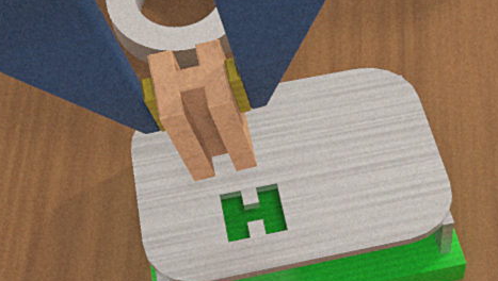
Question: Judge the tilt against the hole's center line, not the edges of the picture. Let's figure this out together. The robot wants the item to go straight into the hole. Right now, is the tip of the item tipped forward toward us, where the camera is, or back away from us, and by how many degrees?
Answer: Back away from us, 15 degrees.

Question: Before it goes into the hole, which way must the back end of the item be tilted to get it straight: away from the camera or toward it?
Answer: The back end must be tilted 15° away from the camera.

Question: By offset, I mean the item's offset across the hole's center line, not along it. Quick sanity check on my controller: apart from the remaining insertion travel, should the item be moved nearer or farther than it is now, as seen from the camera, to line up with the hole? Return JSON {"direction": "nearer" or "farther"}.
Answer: {"direction": "farther"}

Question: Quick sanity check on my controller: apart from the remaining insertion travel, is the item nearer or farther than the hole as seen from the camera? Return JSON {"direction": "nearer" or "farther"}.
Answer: {"direction": "nearer"}

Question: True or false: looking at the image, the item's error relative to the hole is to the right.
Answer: False

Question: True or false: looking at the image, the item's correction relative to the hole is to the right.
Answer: True

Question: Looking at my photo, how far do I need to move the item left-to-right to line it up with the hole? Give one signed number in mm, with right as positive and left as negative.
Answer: +4.5 mm

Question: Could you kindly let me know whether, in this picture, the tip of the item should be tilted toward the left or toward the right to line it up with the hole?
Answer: The tip should be tilted toward the left.

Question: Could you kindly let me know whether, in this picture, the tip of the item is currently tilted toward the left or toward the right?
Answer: The tip is tilted toward the right.
